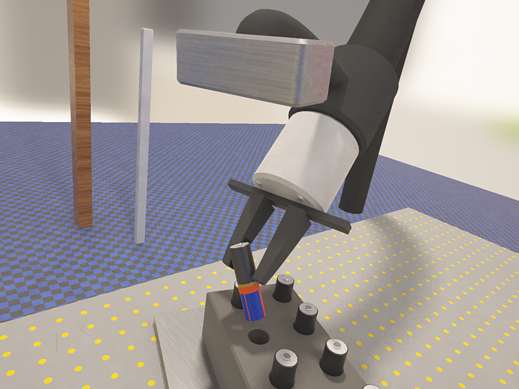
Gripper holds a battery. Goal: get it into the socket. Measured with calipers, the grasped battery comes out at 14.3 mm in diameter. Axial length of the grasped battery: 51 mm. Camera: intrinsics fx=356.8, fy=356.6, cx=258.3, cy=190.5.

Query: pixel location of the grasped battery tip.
x=255, y=316

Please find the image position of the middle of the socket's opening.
x=258, y=335

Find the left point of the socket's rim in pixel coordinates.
x=248, y=333

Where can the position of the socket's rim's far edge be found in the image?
x=260, y=328

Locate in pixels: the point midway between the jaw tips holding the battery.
x=242, y=273

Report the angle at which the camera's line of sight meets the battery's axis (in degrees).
69°

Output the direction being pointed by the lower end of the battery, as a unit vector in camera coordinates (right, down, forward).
[0.22, 0.97, 0.04]

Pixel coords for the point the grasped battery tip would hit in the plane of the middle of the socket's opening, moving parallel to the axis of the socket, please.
x=252, y=334

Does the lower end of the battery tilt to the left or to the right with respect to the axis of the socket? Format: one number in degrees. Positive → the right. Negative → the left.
23

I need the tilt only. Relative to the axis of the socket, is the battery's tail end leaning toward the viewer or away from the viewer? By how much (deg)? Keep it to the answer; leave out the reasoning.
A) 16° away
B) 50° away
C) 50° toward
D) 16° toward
A

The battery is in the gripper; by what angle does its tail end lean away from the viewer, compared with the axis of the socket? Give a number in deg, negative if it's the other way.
16
